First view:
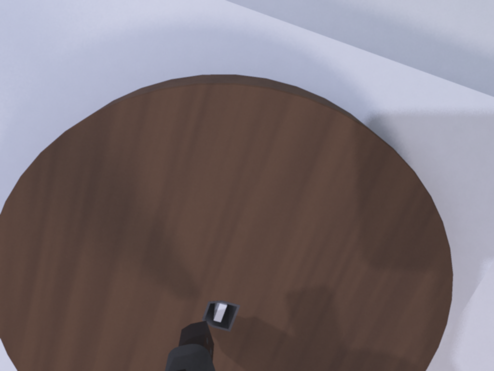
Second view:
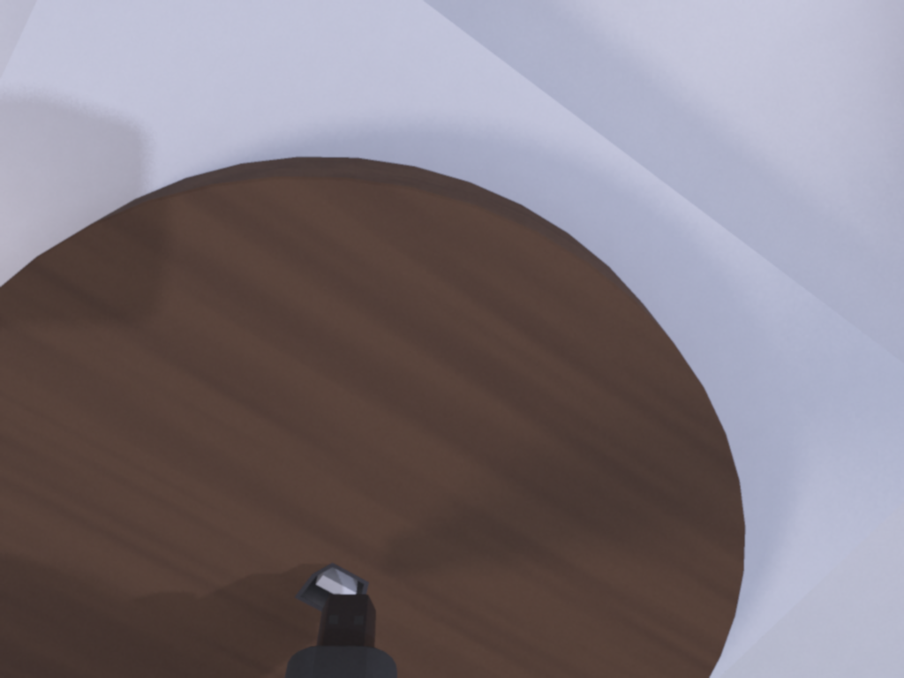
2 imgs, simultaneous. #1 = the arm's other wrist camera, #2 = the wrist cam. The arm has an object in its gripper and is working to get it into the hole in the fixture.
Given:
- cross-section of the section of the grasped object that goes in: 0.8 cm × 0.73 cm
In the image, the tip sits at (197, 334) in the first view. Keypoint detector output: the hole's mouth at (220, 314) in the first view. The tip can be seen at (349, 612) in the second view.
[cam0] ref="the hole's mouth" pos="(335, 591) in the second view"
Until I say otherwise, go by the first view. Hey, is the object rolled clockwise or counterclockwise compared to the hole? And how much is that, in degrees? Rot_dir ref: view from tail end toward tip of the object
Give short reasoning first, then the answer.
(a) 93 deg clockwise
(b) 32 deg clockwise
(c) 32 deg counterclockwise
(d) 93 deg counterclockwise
Across its tip, its midline runs from (184, 337) to (210, 331)
Matched to the hole, that would run from (184, 331) to (210, 337)
So it's rolled about 32° counterclockwise
Answer: c

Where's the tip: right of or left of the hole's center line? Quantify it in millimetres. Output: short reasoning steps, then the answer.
Tip at (197, 334), hole at (220, 314)
Gap along the axis ≈ 10.8 mm
Pushed straight in, it lands at (200, 309)
Its miss has a component of 19.9 px left
Scale that way ≈ 3.37 px/mm
Offset = 19.9 / 3.37 = 5.9 mm
Answer: left, 5.9 mm

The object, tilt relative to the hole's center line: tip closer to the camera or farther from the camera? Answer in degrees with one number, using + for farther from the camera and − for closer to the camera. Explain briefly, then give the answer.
If it were straight, the object would be seen about 41° from end-on
It's seen about 40° from end-on
Its tail end leans 41 - 40 = 1° closer to the camera, so its tip points farther from the camera
Answer: +1

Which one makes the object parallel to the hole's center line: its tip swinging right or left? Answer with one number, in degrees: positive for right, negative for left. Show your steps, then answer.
Tip at (197, 334)
10 mm back along its center line: (193, 361)
If it were straight, that would be at (194, 361)
The difference has a component of 0.2 px left
At about 4.0 px/mm, that's 0.2 / 4.0 = 0.0 mm
Its tail end leans asin(0.0 / 10) = 0° that way
Answer: 0

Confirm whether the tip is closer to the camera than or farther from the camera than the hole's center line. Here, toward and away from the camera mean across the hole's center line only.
closer

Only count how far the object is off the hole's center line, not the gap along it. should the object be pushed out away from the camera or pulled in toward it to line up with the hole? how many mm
pushed out away from the camera, 1.3 mm

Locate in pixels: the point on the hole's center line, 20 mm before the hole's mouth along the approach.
(217, 365)

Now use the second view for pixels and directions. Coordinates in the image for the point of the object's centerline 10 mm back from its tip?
(343, 663)

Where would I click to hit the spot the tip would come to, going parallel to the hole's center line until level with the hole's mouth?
(355, 566)

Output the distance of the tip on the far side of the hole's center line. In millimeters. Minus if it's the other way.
-5.5

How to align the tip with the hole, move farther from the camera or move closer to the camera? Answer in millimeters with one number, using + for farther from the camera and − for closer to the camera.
+5.5
